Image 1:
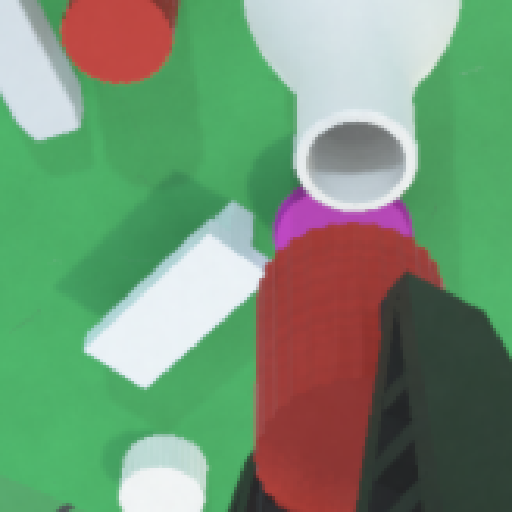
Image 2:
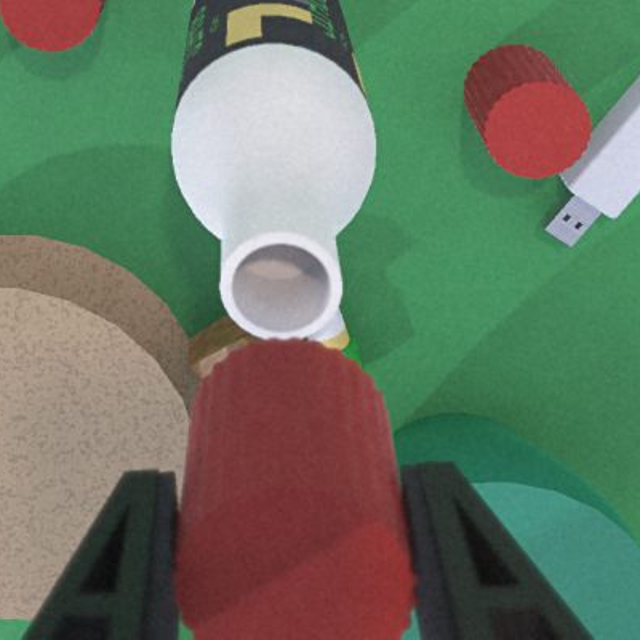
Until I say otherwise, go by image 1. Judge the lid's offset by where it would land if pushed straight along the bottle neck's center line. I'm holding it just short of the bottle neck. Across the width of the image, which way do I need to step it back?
To the right.

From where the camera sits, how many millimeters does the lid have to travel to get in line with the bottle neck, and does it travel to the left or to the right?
1.1 mm, to the right

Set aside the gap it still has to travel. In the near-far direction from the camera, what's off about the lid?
It's too near the camera.

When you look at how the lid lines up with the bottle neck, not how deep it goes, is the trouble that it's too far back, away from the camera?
No

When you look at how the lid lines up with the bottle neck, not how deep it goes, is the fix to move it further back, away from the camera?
Yes

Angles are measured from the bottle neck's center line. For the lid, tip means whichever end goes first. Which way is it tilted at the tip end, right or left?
left

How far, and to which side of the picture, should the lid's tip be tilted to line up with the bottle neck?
1.8° to the right

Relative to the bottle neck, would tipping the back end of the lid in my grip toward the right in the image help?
No
